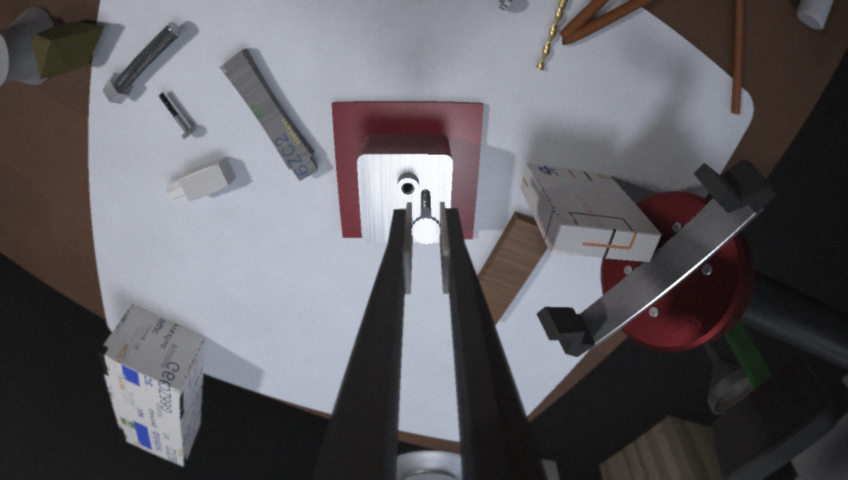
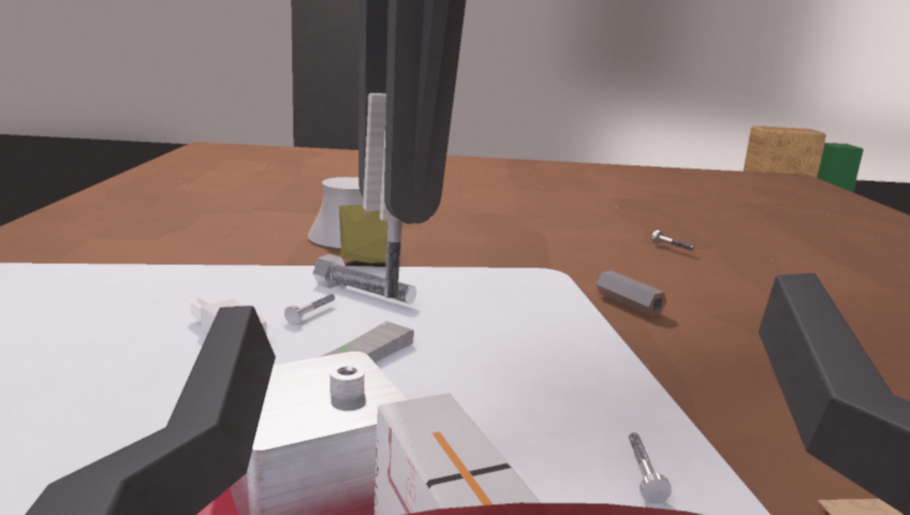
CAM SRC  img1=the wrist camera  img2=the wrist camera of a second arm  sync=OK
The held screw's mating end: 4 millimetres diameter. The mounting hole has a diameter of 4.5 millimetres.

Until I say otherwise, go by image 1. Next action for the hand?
Tilt the held screw's tail end 2° away from the viewer, pivoting on its tip. Shift the held screw 8 mm to the left and 10 mm away from the viewer. Then guide it straight in.
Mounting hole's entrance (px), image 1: x=407, y=188
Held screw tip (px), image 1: x=425, y=193
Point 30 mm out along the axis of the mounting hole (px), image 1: x=405, y=221
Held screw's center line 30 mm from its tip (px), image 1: x=426, y=230
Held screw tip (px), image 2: x=390, y=296
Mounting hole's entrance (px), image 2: x=347, y=370
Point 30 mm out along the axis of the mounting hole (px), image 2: x=347, y=274
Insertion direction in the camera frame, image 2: [-0.05, 0.95, 0.31]
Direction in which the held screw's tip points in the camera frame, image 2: [-0.09, 0.95, 0.29]
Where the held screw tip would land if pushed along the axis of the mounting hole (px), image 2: x=388, y=376
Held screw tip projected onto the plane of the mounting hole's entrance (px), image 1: x=425, y=168
